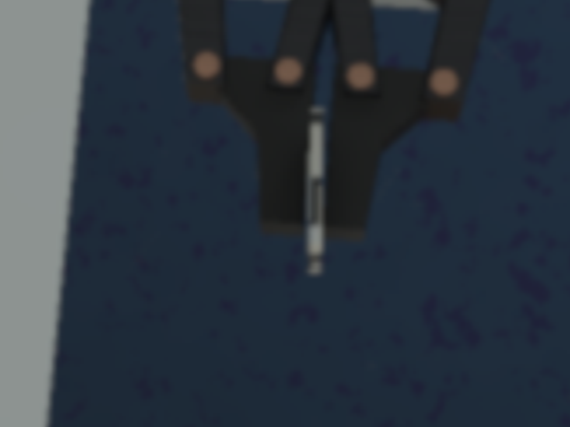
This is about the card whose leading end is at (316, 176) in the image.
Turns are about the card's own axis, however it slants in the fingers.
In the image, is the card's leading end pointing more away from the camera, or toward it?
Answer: toward
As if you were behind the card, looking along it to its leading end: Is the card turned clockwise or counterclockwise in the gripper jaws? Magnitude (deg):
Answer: clockwise, 4 degrees
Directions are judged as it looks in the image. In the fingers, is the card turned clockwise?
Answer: no
